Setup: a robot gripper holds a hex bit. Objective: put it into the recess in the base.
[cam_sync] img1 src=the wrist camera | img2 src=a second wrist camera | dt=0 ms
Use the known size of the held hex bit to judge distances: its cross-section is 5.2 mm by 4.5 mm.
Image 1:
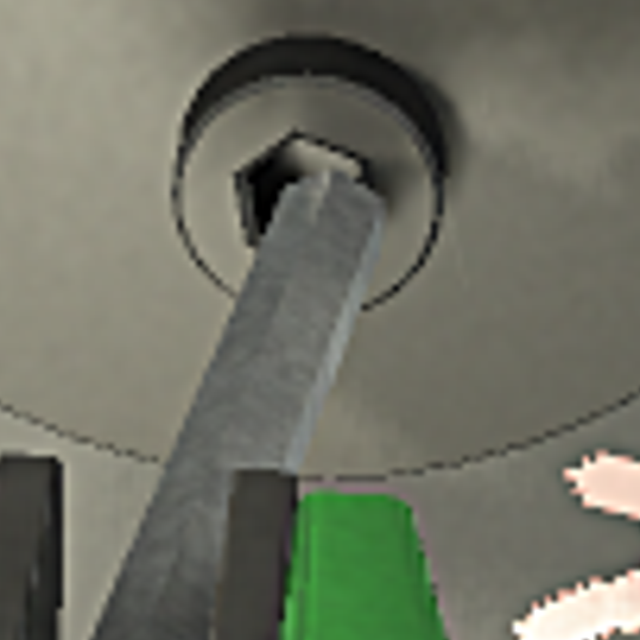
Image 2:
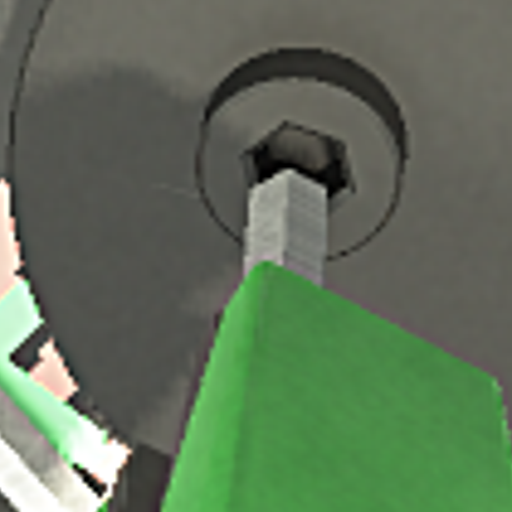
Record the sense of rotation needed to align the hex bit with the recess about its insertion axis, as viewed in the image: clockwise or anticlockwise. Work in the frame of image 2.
anticlockwise

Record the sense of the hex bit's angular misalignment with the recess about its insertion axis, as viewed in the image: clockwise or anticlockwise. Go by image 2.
clockwise

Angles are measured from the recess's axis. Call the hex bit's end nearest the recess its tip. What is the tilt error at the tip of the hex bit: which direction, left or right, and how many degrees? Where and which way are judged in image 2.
Left, 3°

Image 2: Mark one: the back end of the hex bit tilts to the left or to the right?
right

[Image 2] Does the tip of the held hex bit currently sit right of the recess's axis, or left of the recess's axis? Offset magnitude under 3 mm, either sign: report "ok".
ok

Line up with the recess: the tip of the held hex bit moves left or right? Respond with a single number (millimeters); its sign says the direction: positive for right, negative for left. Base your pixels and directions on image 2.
0.2

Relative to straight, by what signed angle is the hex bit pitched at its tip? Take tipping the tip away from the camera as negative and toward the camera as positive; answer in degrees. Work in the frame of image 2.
-7°

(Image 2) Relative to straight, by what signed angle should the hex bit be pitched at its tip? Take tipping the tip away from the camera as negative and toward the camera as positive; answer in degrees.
+7°

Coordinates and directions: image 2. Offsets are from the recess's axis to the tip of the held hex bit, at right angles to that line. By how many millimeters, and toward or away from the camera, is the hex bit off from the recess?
1.3 mm away from the camera.

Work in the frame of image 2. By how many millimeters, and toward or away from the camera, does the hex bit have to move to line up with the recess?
1.3 mm toward the camera.

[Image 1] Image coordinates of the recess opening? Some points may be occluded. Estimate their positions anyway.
(307, 202)

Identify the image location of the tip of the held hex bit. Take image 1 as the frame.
(334, 216)

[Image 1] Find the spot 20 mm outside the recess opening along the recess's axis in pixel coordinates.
(280, 418)

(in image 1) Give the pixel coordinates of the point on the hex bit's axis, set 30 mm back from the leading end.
(201, 547)

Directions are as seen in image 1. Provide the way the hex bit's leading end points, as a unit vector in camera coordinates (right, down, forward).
[0.13, -0.53, 0.84]

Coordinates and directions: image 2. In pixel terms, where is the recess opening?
(298, 175)

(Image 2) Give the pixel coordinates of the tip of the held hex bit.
(289, 207)

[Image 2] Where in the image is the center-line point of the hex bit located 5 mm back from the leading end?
(287, 239)

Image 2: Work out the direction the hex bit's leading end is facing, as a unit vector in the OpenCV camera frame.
[-0.07, -0.46, 0.88]

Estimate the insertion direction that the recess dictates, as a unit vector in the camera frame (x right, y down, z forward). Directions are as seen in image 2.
[0.00, -0.55, 0.83]

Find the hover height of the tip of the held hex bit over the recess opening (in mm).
1.7 mm

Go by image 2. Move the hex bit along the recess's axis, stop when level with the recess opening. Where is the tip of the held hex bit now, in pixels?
(292, 194)

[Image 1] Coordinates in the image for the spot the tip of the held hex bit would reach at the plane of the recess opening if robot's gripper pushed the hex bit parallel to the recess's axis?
(336, 198)

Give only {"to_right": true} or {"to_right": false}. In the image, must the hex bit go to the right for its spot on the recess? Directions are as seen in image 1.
{"to_right": false}

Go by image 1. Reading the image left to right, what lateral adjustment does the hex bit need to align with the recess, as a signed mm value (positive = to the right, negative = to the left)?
-1.3 mm

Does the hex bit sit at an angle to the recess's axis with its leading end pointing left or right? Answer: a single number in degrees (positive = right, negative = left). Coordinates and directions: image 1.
7

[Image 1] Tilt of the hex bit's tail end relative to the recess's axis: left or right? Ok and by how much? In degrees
Left, 7°
